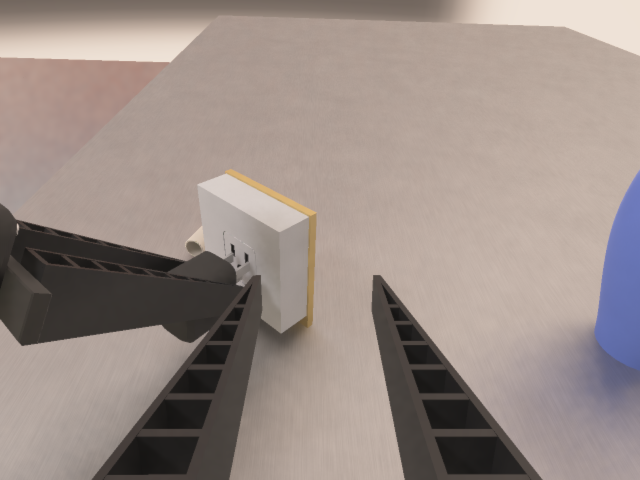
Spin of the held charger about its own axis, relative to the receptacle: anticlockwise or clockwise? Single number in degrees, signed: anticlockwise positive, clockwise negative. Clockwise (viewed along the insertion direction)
-4
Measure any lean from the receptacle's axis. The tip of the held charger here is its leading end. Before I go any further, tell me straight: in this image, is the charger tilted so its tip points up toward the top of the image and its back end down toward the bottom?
Yes
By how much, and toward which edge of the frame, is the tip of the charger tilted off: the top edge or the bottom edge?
3° toward the top edge
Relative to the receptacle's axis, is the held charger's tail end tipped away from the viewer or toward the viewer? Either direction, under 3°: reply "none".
toward
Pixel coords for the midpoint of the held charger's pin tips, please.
[240, 268]
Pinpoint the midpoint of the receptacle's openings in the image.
[240, 261]
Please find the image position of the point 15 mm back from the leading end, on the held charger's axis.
[222, 279]
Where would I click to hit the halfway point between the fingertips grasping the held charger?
[219, 288]
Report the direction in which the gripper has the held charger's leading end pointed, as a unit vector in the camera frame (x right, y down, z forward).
[0.56, -0.39, 0.73]
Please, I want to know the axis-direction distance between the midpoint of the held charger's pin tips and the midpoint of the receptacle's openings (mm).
1.7 mm
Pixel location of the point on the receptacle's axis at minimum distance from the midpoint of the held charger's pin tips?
[237, 262]
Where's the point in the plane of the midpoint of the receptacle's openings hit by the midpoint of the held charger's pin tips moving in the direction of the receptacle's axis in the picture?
[242, 267]
